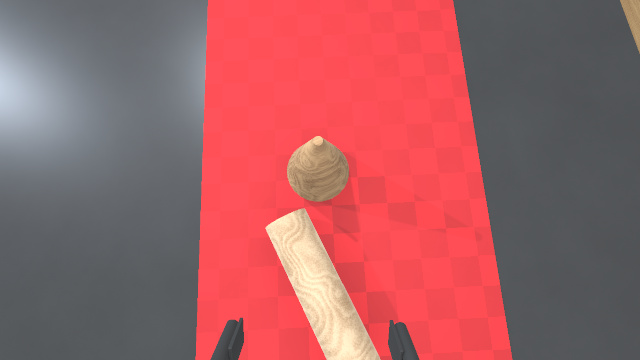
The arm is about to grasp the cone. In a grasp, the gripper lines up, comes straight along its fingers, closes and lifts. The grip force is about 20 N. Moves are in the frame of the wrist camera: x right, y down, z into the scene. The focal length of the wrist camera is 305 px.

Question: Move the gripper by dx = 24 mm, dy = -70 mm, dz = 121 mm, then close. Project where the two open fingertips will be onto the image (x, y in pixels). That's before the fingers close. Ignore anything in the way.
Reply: (311, 167) and (384, 168)

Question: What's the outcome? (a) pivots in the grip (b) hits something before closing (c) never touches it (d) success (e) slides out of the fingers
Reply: b
